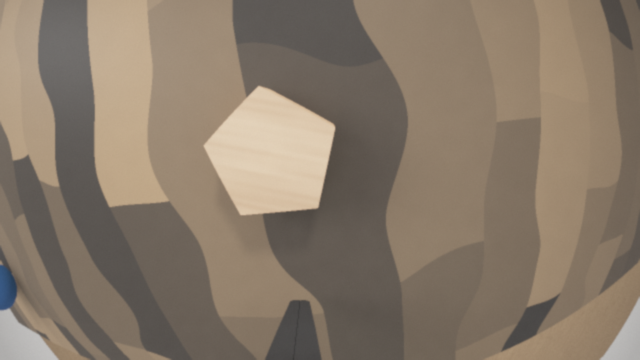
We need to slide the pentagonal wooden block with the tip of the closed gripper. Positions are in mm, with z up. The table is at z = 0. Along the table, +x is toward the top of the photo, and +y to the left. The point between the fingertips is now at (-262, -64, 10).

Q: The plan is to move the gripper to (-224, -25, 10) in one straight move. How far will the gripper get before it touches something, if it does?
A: All the way

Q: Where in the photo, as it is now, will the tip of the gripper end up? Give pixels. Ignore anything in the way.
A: (202, 228)

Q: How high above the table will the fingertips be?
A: 10 mm

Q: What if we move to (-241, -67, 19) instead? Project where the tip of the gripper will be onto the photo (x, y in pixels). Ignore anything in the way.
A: (305, 281)
